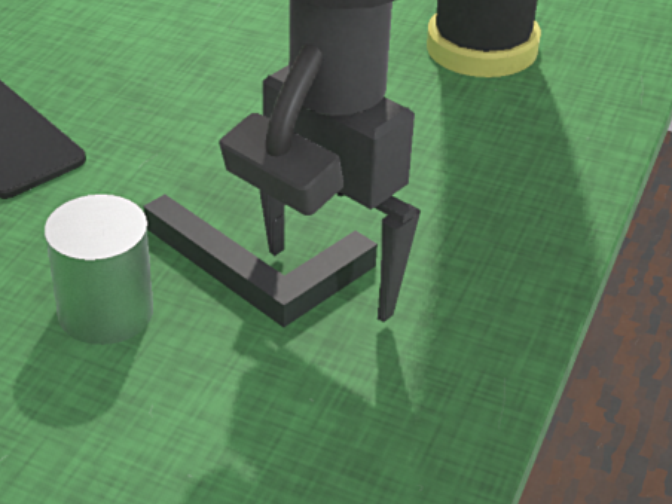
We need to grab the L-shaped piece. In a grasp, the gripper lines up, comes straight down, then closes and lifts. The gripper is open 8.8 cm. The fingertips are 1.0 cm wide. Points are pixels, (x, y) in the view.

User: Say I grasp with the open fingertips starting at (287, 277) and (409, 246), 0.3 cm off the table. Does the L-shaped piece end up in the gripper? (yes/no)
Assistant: no
